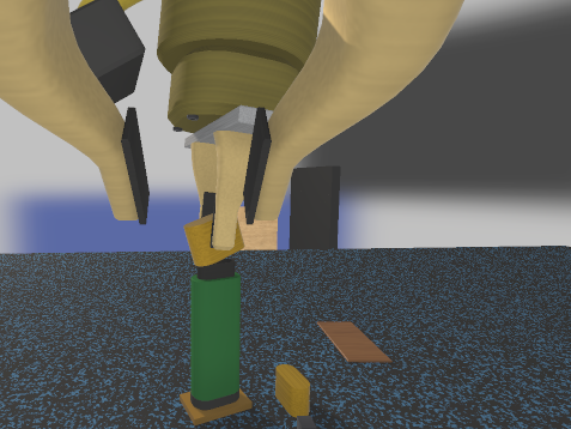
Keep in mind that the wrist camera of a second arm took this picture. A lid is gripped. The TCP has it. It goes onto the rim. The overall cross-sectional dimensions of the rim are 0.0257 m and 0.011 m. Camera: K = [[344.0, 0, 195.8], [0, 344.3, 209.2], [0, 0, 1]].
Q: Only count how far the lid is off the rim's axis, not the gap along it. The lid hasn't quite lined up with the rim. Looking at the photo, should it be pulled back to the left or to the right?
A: It should be pulled back to the left.
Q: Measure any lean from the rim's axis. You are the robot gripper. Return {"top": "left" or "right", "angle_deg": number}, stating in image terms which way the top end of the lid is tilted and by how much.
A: {"top": "left", "angle_deg": 15.5}
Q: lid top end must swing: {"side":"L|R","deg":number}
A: {"side":"R","deg":15.5}
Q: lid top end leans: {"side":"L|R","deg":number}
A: {"side":"L","deg":15.5}
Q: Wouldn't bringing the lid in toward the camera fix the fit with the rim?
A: No
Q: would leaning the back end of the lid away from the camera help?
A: yes
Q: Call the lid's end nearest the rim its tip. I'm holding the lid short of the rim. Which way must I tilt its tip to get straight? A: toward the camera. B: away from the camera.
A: A
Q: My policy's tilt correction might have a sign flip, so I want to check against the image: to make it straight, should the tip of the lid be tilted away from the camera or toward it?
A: The tip should be tilted toward the camera.
